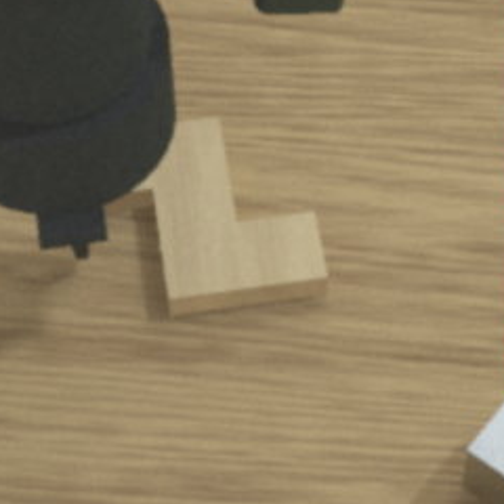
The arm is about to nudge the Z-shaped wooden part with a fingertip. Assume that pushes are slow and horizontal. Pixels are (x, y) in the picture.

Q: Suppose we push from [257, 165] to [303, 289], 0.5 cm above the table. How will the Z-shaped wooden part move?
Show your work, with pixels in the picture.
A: In the picture, it goes mostly down.
The center of mass is at [195, 213].
The push's line passes right of the center of mass.
Pushing down, right of the center of mass, turns it clockwise.
Answer: It slides, and turns clockwise by about 25° (seen from above).
